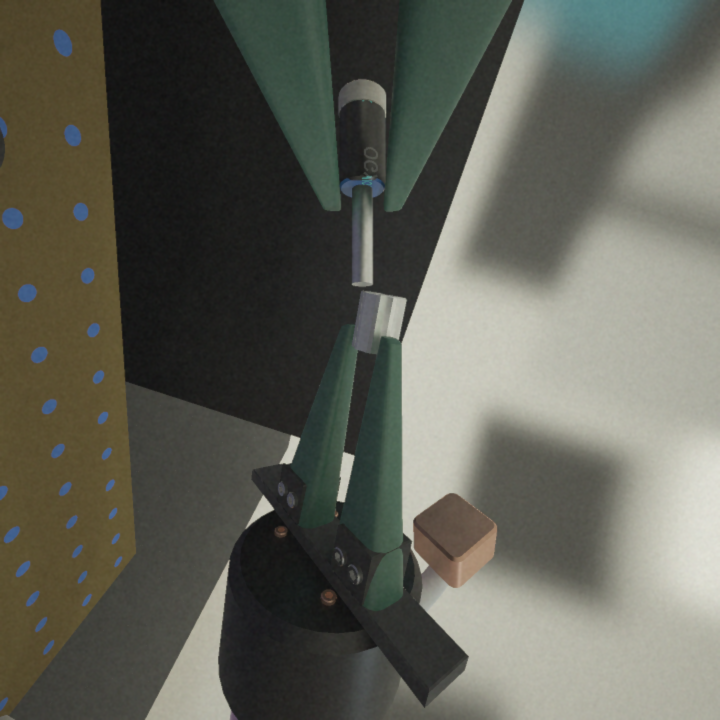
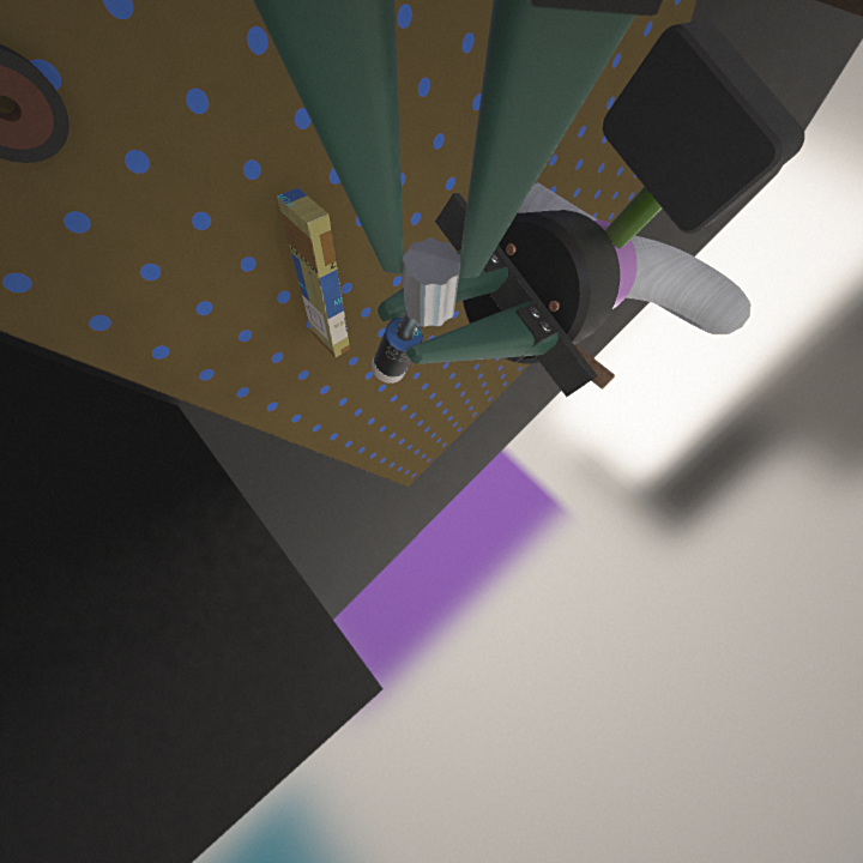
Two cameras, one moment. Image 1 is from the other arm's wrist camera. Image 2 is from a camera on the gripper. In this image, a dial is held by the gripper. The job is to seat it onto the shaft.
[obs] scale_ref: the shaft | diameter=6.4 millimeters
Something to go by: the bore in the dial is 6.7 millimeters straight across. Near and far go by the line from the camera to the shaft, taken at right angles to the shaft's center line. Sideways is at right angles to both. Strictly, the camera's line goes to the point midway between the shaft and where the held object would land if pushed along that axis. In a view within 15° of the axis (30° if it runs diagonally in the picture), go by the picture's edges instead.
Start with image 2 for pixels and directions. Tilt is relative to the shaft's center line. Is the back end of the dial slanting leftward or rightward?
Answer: It slants leftward.
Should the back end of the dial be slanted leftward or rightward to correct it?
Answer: It should be slanted rightward.
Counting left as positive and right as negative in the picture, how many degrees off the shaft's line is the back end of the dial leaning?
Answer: 15°
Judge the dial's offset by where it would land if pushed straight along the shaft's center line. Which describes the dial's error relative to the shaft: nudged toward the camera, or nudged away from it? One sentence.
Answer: It's nudged toward the camera.
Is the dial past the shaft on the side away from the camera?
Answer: No
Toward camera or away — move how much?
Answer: 8.6 mm away from the camera.
